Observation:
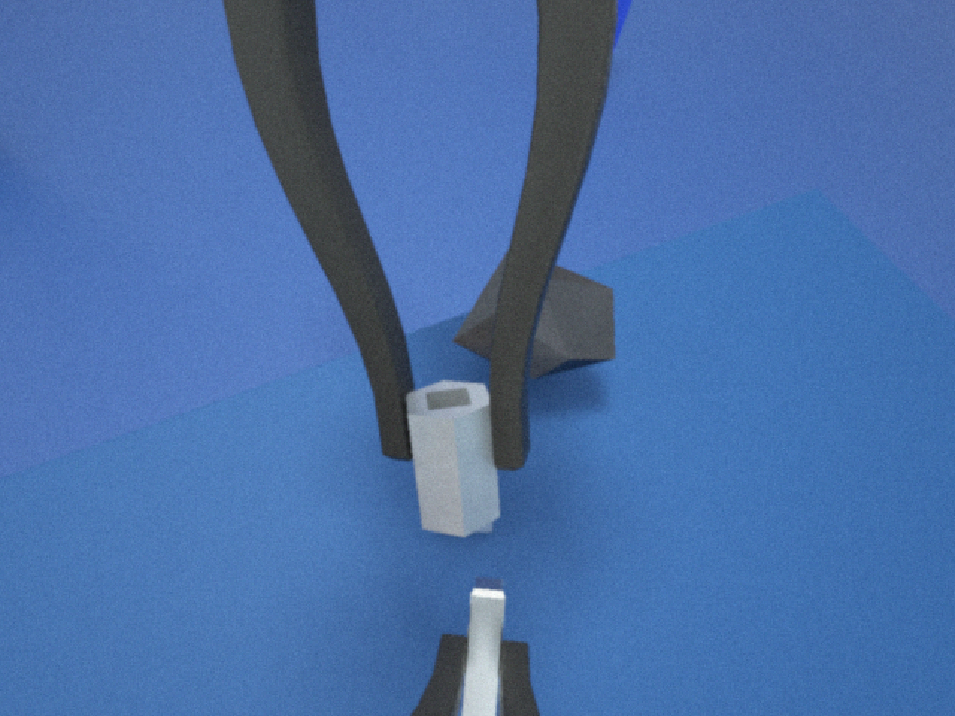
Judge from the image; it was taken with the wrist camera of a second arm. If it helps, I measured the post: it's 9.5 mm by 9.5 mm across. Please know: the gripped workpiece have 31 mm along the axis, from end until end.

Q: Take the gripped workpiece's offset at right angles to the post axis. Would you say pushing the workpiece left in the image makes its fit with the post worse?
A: Yes
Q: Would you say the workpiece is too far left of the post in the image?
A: Yes
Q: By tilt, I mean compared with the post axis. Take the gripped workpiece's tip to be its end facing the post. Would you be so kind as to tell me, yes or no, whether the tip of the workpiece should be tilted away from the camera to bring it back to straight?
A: No
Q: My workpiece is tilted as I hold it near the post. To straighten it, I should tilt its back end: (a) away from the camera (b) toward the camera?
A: a
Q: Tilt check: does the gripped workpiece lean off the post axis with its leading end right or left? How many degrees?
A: right, 7.6°
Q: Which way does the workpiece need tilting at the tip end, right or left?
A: Left
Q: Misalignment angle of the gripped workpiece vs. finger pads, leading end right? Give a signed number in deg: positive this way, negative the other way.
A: 0.0
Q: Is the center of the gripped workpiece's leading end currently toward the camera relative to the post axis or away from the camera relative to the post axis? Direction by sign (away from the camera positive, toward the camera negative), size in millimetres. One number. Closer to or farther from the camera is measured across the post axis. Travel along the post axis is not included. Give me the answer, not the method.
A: -9.7
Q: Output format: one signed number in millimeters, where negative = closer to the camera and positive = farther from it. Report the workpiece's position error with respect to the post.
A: -9.7
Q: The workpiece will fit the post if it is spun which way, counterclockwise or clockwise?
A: clockwise
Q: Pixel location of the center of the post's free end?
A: [489, 583]
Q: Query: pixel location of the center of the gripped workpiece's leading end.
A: [458, 510]
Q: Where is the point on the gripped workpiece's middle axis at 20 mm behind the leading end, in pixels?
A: [452, 439]
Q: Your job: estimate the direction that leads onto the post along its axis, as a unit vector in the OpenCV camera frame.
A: [-0.07, 1.00, 0.06]
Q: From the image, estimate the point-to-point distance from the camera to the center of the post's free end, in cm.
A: 16.0 cm
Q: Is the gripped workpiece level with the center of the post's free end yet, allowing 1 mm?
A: no
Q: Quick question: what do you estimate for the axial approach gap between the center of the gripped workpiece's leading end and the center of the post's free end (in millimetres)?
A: 23.0 mm
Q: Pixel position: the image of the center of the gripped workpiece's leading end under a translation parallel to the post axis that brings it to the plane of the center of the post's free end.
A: [452, 598]
